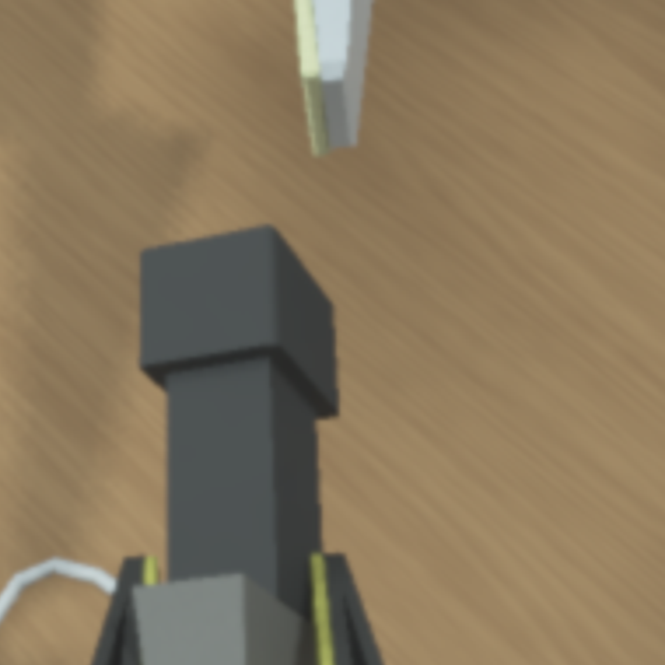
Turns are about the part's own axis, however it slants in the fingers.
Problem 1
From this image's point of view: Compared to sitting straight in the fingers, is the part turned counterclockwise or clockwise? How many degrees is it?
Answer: 20.2° counterclockwise
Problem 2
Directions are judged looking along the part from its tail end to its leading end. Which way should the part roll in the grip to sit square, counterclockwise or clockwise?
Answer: Clockwise
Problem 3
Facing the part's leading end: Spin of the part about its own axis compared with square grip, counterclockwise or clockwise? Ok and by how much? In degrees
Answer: 20.2° clockwise
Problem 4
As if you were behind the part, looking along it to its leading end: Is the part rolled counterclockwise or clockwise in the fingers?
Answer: Counterclockwise
